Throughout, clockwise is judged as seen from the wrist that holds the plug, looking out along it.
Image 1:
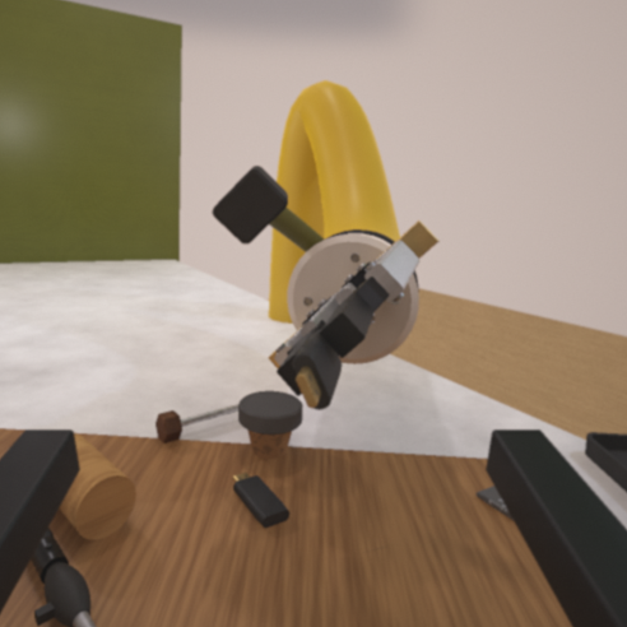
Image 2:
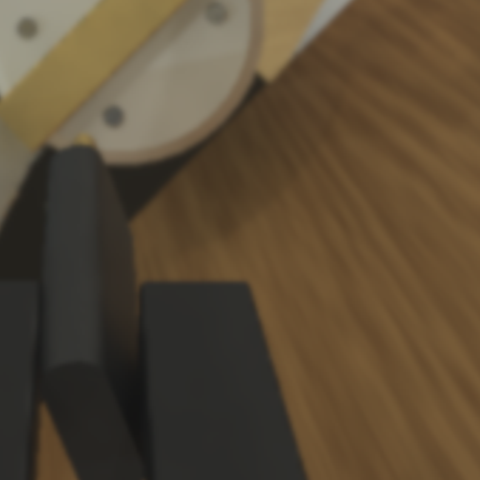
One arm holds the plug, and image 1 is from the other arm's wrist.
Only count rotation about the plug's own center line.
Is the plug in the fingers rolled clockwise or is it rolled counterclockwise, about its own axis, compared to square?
Counterclockwise
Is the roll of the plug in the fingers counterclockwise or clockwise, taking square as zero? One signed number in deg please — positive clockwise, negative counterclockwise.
-19
